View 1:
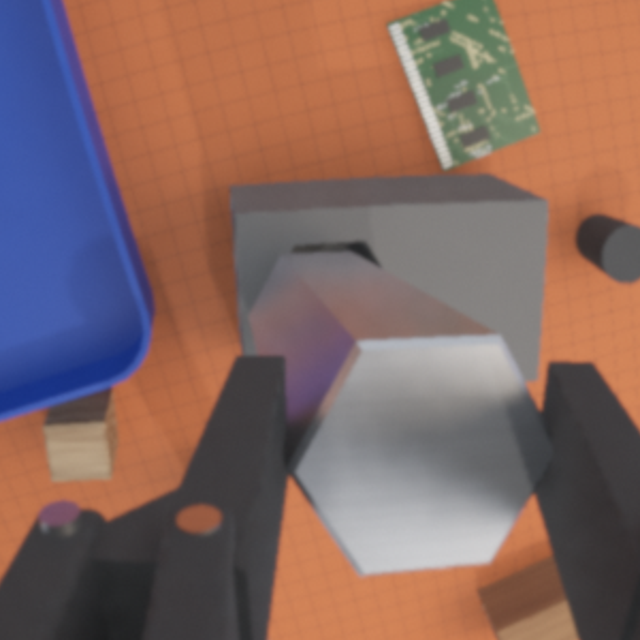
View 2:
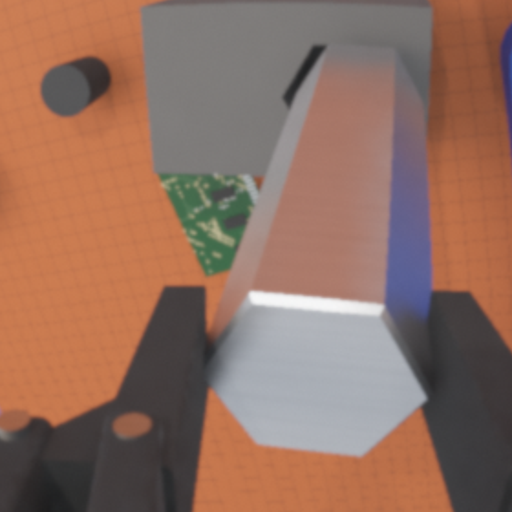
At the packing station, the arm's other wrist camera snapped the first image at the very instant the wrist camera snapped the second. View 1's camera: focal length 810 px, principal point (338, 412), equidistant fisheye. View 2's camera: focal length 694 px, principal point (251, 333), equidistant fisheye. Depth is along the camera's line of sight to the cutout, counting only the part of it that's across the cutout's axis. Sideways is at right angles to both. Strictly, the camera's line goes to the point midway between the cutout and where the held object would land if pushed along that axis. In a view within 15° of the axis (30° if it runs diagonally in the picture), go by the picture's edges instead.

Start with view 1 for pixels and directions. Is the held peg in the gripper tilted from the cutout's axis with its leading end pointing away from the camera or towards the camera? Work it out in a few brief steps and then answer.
If it were straight, the held peg would be seen about 19° from end-on
It's seen about 12° from end-on
Its rear end leans 19 - 12 = 7° towards the camera, so its leading end points away from the camera
Final answer: Away
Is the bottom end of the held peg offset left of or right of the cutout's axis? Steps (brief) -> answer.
Leading end at (317, 312), cutout at (332, 302)
Gap along the axis ≈ 2.7 mm
Pushed straight in, it lands at (316, 309)
Its miss has a component of 17.6 px left
Scale that way ≈ 3.29 px/mm
Offset = 17.6 / 3.29 = 5.3 mm
Final answer: Left
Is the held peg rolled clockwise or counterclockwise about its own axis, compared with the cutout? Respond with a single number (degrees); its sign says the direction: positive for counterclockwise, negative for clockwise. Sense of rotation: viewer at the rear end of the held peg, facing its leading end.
-2
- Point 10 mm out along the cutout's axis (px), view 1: (337, 312)
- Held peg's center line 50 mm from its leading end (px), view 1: (342, 345)
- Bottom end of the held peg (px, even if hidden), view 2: (359, 96)
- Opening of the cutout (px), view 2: (345, 99)
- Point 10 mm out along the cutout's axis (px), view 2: (342, 106)
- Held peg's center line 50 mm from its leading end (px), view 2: (349, 163)
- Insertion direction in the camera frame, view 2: [0.20, -0.53, 0.83]
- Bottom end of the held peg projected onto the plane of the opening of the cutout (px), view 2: (360, 94)
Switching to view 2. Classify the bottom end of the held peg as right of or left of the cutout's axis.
Right
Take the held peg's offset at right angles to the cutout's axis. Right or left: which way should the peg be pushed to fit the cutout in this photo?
It should be pushed to the left.
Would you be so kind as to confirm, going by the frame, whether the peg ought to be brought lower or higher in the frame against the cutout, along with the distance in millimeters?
Lower, 2.1 mm
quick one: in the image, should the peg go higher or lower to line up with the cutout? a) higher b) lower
b
